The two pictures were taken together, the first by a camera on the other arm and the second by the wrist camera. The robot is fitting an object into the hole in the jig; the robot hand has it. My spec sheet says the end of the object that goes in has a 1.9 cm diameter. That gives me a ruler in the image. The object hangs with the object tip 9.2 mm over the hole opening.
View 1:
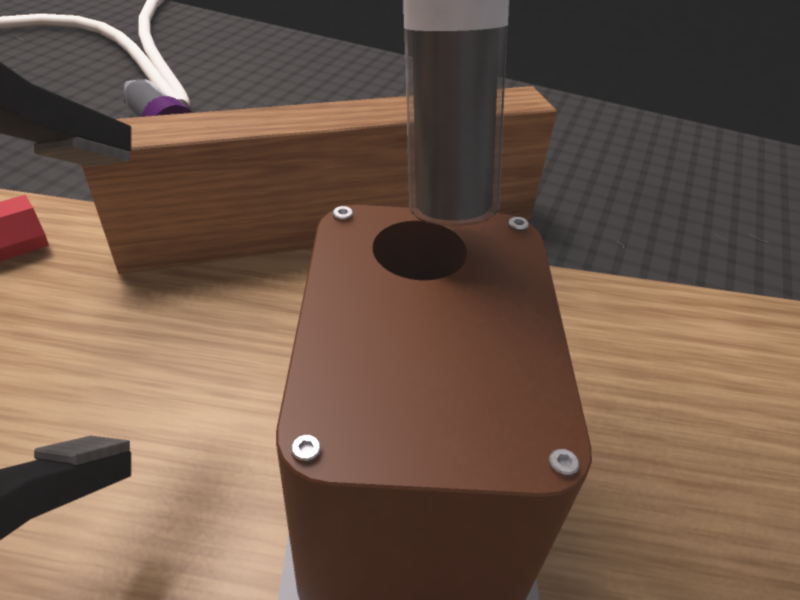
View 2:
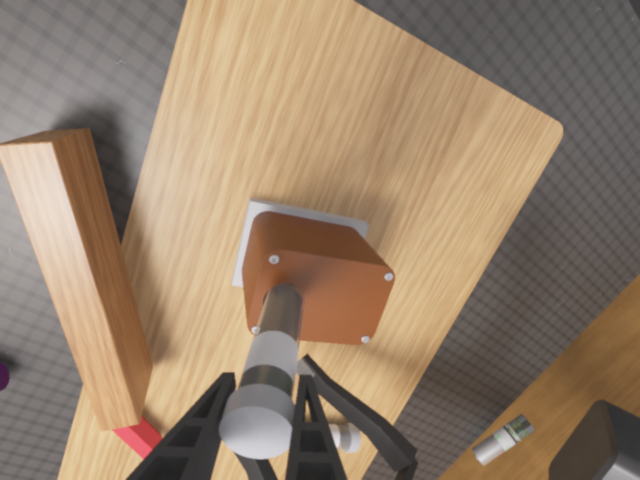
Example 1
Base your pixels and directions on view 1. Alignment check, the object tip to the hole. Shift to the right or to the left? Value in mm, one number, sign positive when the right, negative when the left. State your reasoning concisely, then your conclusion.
Tip at (453, 211), hole at (419, 248)
Gap along the axis ≈ 9.2 mm
Pushed straight in, it lands at (449, 245)
Its miss has a component of 28.7 px to the right
Scale that way ≈ 4.51 px/mm
Offset = 28.7 / 4.51 = 6.4 mm
Final answer: -6.4

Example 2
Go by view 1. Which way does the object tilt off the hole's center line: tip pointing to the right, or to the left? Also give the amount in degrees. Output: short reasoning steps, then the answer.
Tip at (453, 211)
30 mm back along its center line: (455, 62)
If it were straight, that would be at (473, 74)
The difference has a component of 18.8 px to the left
At about 5.42 px/mm, that's 18.8 / 5.42 = 3.5 mm
Its rear end leans asin(3.5 / 30) = 7° that way, so its tip points to the right
Final answer: 7° right

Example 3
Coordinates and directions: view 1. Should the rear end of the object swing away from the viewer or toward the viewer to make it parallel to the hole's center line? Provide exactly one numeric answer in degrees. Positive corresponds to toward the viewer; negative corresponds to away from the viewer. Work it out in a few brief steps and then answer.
If it were straight, the object would be seen about 55° from end-on
It's seen about 70° from end-on
Its rear end leans 70 - 55 = 15° away from the viewer, so its tip points toward the viewer
Final answer: 15

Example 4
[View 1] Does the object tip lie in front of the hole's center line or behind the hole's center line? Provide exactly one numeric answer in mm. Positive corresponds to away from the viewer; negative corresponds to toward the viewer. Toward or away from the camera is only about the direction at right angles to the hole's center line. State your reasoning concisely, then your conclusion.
View 1: tip at (453, 211), hole at (419, 248)
View 2: tip at (285, 299), hole at (283, 301)
Let g be the gap along the axis, d the offset away from view 1's camera, and s the offset to the right in view 1
s ≈ 6.4 mm
In view 1 it looks 8.5 mm out along the axis: 0.78 g + 0.62 d - 0.02 s = 8.5
In view 2 it looks -0.6 mm out along the axis: 0.55 g - 0.45 d - 0.71 s = -0.6
Solving: g = 9.1 mm, d = 2.4 mm
Final answer: 2.4
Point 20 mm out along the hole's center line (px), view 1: (427, 170)
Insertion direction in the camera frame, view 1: [-0.05, 0.72, 0.69]
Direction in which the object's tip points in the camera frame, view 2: [0.04, -0.41, 0.91]
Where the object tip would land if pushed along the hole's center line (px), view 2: (283, 289)
